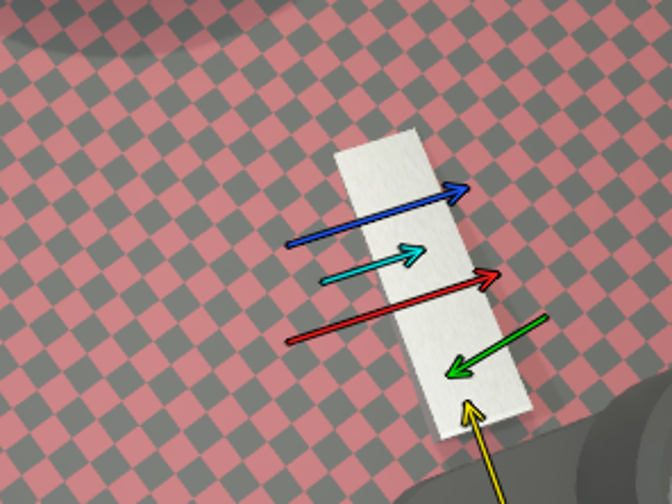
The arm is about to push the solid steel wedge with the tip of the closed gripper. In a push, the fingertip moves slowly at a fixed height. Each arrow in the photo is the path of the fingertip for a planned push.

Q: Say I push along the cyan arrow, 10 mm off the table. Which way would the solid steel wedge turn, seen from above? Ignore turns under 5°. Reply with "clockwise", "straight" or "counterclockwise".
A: clockwise
